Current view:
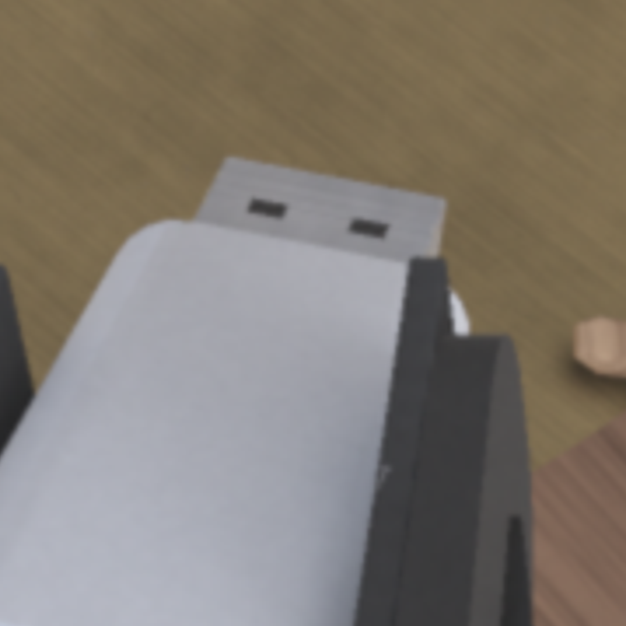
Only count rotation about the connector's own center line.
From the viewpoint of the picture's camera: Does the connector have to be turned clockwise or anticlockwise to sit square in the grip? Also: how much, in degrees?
12.7° anticlockwise

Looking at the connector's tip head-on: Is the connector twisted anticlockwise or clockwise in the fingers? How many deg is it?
12.7° anticlockwise

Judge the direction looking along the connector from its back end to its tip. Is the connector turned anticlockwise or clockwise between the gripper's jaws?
clockwise

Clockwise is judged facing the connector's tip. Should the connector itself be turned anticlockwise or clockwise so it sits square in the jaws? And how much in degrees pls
12.7° clockwise
